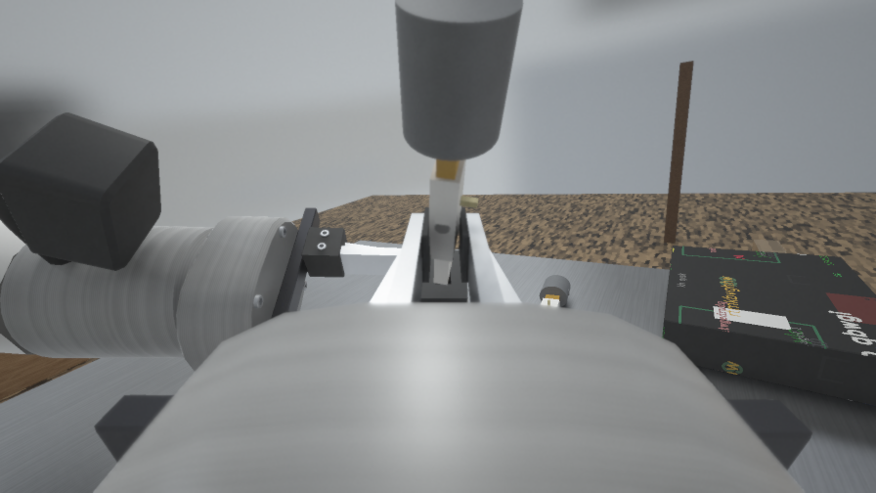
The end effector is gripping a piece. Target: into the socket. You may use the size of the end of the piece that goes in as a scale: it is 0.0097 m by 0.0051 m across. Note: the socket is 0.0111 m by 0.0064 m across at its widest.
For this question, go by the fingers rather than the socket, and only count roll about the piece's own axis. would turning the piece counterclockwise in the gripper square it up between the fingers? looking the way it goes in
yes
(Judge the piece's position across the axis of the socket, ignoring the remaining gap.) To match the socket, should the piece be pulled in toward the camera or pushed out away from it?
Pushed out
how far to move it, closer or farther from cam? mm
farther, 8.1 mm
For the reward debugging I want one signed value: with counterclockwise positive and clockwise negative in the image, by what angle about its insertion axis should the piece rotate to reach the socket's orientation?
10°
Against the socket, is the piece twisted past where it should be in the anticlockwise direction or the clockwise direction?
clockwise
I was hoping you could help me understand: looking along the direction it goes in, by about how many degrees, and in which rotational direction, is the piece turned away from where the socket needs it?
10° clockwise
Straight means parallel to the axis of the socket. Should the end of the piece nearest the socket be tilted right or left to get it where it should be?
right
